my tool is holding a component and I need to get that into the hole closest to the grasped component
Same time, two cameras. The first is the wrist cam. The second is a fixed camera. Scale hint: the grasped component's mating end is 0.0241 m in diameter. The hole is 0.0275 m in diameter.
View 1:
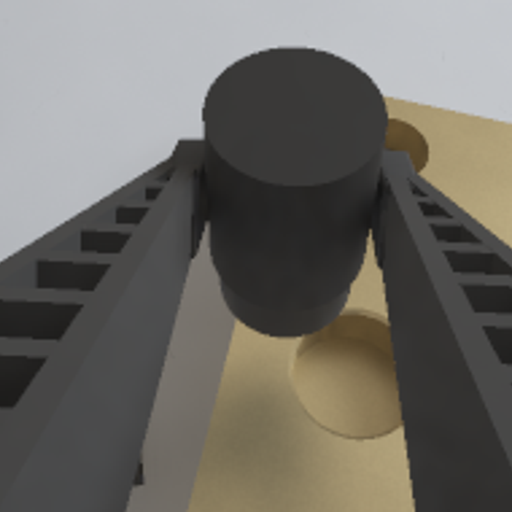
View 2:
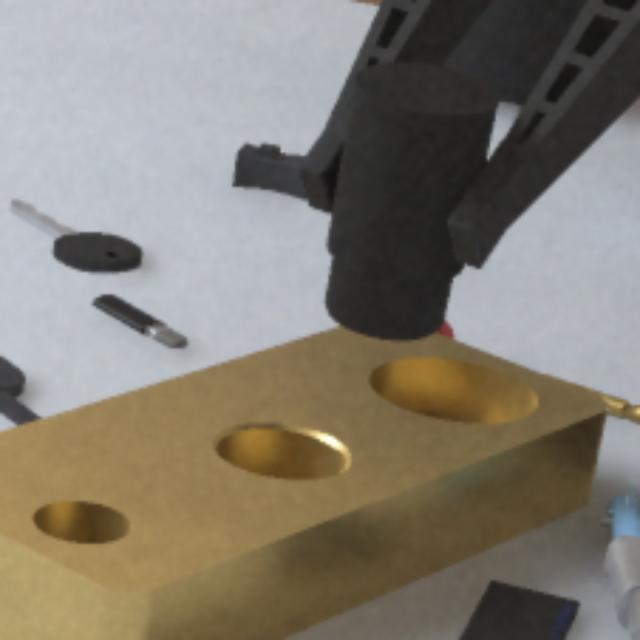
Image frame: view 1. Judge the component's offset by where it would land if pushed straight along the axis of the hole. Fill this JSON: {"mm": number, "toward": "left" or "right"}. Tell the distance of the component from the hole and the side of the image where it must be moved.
{"mm": 18.4, "toward": "right"}
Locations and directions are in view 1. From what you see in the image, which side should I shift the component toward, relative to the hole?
The right
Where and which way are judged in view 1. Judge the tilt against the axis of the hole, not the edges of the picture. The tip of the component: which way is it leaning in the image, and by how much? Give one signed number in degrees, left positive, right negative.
-4°
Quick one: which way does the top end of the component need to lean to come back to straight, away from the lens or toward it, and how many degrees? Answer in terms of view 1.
Toward the lens, 3°
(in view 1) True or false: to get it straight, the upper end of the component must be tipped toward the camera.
True
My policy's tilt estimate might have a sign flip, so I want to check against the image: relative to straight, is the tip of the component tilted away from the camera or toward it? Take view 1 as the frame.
The tip is tilted toward the camera.
